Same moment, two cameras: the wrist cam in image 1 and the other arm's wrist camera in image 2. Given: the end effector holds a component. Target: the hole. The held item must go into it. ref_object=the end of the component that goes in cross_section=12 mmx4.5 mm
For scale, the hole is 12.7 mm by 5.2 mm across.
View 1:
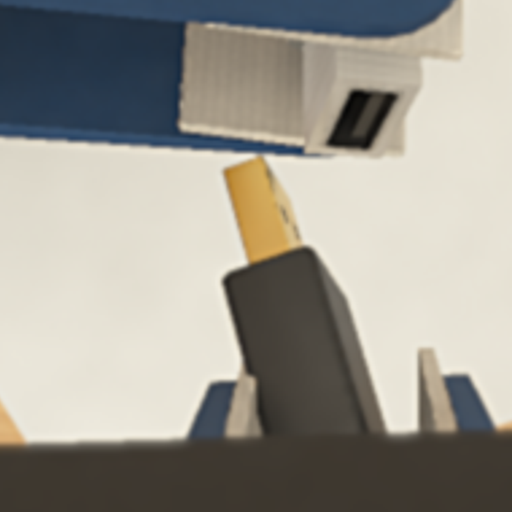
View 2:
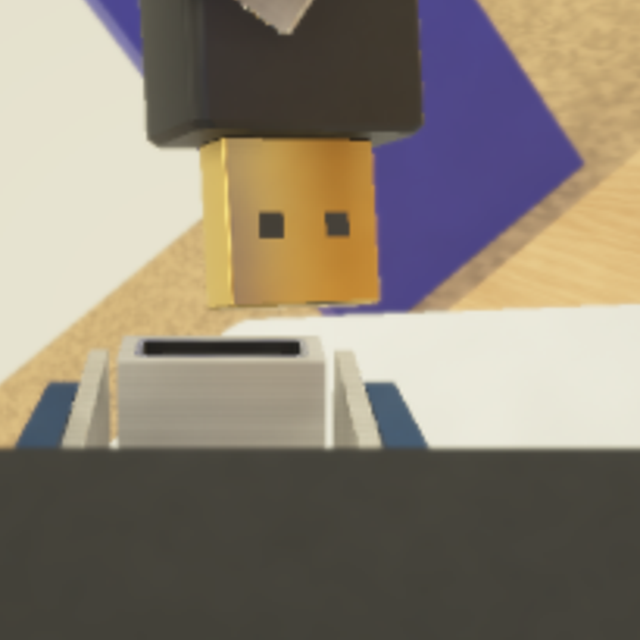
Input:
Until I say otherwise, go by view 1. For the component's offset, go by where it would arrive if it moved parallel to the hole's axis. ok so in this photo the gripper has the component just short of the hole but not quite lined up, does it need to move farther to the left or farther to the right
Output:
farther to the right

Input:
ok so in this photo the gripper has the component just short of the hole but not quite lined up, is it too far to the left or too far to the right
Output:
too far to the left

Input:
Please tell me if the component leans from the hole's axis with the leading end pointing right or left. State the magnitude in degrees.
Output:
14.5° left

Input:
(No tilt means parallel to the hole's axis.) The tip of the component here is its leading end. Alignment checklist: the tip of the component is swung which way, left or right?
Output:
left

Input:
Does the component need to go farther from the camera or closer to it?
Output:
Closer to the camera, by 3.0 mm.

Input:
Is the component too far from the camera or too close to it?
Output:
Too far from the camera, by 3.0 mm.

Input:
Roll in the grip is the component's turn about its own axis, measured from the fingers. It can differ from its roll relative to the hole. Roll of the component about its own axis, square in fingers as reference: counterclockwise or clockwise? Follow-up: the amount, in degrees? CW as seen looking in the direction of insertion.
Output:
11.3° counterclockwise

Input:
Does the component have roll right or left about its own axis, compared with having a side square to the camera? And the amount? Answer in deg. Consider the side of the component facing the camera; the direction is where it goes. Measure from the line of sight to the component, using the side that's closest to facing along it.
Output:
8.4° left

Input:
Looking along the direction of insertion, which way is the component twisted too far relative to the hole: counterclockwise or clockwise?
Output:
counterclockwise

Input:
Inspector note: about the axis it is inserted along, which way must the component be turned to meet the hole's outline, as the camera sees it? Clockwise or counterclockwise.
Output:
clockwise
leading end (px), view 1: x=256, y=183
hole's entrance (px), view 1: x=360, y=120
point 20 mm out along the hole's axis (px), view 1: x=366, y=298
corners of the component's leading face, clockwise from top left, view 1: x=220, y=168, x=262, y=153, x=290, y=196, x=251, y=210
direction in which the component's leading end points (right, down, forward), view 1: [-0.27, -0.91, 0.32]
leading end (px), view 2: x=294, y=306
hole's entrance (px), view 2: x=221, y=348
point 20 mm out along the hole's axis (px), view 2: x=221, y=94
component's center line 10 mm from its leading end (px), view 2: x=287, y=168
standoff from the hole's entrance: 5.6 mm
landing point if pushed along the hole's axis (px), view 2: x=293, y=381
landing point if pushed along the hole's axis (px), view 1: x=256, y=136
